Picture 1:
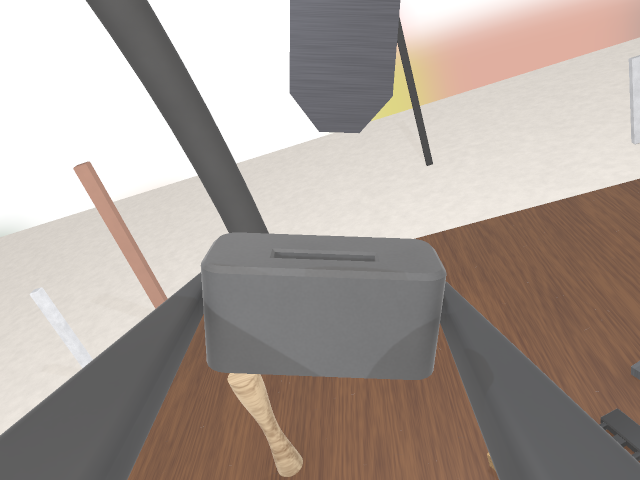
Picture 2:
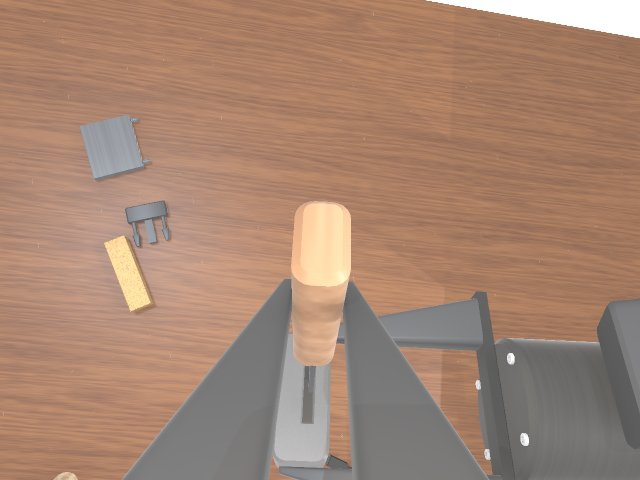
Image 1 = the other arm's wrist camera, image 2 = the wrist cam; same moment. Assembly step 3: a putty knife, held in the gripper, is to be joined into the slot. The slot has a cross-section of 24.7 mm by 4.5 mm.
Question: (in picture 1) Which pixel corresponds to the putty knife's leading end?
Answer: [339, 132]
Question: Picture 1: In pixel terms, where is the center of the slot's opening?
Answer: [324, 254]
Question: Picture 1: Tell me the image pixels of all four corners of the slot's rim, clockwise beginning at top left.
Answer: [274, 249], [374, 253], [376, 260], [272, 256]
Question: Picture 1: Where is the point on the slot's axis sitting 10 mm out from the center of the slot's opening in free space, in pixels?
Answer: [326, 215]
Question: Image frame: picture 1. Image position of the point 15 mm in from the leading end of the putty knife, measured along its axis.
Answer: [342, 59]
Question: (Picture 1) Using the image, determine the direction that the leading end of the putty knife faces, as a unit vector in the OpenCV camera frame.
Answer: [-0.03, 0.93, 0.36]
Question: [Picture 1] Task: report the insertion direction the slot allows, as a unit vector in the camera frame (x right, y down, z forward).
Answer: [-0.03, 0.93, 0.36]
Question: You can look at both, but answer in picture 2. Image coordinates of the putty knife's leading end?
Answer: [311, 369]
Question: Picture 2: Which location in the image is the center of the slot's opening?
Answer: [308, 393]
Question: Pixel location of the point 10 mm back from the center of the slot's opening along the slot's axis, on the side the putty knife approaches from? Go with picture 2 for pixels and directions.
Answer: [308, 387]
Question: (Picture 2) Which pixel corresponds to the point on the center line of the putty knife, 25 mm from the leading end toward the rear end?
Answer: [313, 349]
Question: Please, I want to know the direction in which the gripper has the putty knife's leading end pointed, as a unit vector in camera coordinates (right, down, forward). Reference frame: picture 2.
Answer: [-0.04, 0.51, 0.86]
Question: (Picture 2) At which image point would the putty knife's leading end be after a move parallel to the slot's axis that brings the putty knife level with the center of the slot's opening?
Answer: [309, 388]
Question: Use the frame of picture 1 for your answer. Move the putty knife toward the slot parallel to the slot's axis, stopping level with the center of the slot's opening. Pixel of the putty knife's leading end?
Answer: [333, 256]
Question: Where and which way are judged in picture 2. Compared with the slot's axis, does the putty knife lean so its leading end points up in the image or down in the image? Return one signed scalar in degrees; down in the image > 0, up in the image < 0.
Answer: 0
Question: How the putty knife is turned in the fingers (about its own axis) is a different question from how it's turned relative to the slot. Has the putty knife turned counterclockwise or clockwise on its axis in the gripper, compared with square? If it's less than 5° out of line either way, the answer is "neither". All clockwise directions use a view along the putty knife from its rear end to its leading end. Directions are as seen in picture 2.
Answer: neither
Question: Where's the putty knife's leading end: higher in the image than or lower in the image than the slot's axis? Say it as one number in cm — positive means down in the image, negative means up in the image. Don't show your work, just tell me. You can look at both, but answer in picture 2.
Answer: -0.2
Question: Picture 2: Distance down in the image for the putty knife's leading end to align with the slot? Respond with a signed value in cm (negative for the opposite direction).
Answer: 0.2
